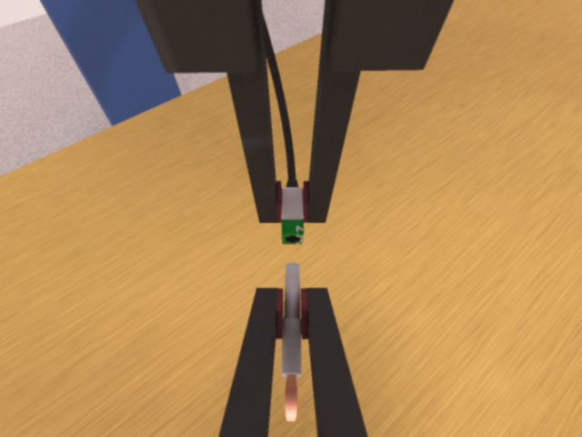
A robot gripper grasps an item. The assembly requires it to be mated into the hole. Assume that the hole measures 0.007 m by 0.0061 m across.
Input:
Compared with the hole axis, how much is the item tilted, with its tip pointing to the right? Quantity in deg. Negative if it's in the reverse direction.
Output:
1

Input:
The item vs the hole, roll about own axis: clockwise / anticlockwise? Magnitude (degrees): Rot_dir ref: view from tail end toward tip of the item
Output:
Can't tell exactly from this view: somewhere between 7° clockwise and 22° anticlockwise. A closer look or another angle would help.

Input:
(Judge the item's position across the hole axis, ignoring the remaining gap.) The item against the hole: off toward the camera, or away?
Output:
away

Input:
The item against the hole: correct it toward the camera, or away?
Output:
toward the camera

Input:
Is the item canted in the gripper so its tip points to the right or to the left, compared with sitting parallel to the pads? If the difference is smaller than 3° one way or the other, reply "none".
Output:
none
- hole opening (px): [292, 239]
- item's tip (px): [292, 264]
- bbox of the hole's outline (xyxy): [285, 235, 300, 242]
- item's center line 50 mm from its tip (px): [291, 404]
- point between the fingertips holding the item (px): [291, 301]
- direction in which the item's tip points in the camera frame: [0.02, -0.87, 0.50]
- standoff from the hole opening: 9.6 mm
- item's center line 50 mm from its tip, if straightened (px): [293, 404]
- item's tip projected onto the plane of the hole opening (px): [292, 243]
